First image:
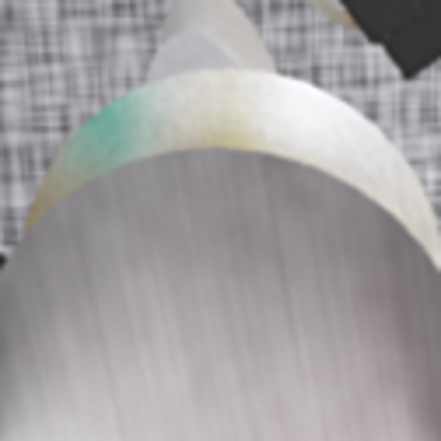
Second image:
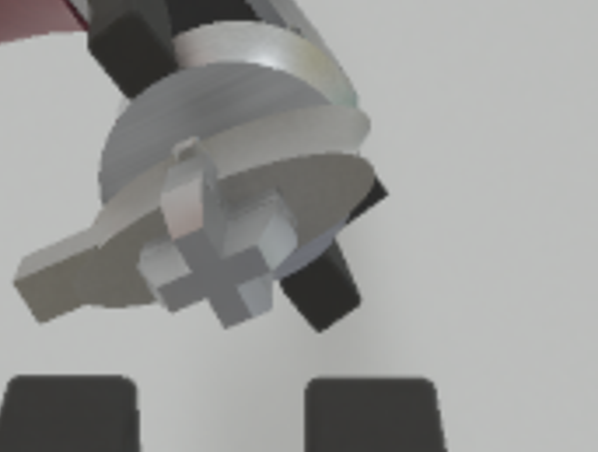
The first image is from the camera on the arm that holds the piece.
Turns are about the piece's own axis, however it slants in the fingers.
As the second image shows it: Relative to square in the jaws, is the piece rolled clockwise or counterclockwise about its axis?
clockwise
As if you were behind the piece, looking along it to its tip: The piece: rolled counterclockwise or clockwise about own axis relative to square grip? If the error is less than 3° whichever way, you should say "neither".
counterclockwise
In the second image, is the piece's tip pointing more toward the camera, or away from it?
toward
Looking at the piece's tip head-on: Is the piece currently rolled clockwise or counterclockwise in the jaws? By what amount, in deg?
10° clockwise
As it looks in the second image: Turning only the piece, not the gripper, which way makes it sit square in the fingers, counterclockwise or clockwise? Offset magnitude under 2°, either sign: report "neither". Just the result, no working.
counterclockwise
